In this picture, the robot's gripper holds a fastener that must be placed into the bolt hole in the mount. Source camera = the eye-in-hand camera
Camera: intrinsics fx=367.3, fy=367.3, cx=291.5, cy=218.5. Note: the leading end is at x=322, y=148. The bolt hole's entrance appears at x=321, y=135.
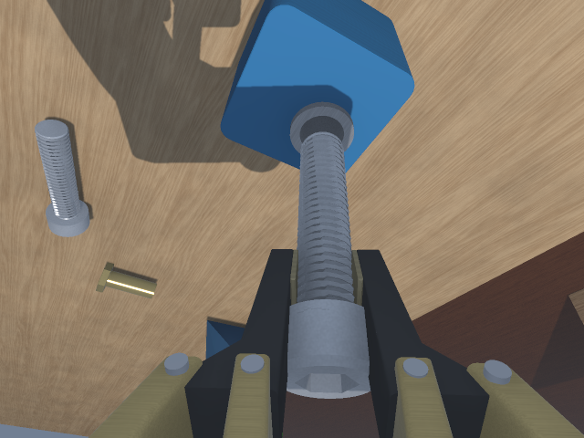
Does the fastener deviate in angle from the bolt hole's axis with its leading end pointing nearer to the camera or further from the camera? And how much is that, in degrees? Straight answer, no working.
0 degrees
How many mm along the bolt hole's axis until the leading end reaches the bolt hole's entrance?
11.1 mm
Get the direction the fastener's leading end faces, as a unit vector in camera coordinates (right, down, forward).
[0.04, -0.75, 0.66]
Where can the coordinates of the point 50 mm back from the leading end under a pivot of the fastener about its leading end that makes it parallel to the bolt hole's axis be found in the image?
x=323, y=230
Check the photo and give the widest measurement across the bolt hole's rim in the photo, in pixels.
44 px
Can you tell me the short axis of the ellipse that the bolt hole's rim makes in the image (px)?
37 px
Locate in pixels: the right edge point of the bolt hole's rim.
x=344, y=134
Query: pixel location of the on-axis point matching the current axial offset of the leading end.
x=322, y=149
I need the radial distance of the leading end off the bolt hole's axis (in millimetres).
0.4 mm
